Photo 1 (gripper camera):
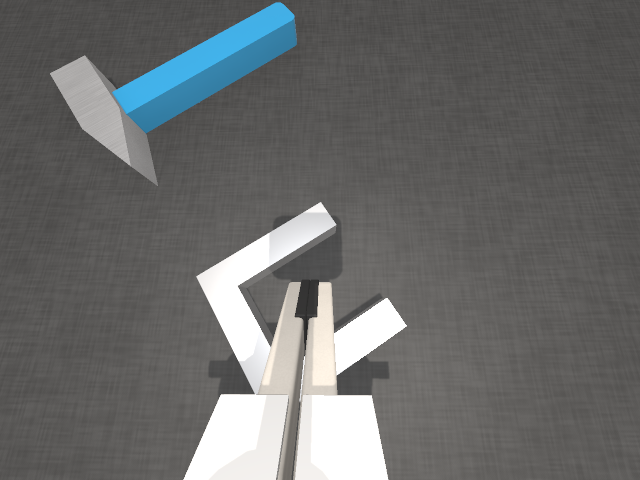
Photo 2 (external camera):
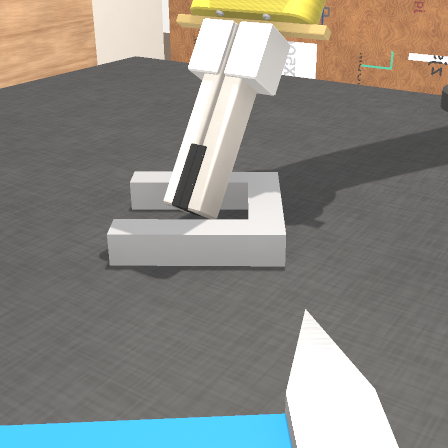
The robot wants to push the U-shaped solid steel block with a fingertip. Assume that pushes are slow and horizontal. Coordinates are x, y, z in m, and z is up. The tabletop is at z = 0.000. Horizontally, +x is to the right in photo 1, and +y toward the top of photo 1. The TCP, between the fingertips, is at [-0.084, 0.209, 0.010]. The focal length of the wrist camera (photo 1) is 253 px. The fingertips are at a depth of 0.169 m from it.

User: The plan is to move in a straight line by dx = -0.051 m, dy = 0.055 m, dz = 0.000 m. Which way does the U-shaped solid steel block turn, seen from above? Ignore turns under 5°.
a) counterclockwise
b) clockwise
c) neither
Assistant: a

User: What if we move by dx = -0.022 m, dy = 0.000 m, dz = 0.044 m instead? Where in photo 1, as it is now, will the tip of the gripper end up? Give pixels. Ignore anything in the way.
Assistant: [261, 292]

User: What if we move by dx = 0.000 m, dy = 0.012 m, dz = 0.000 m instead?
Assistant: [310, 278]

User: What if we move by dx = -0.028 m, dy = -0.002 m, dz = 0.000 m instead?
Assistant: [268, 299]
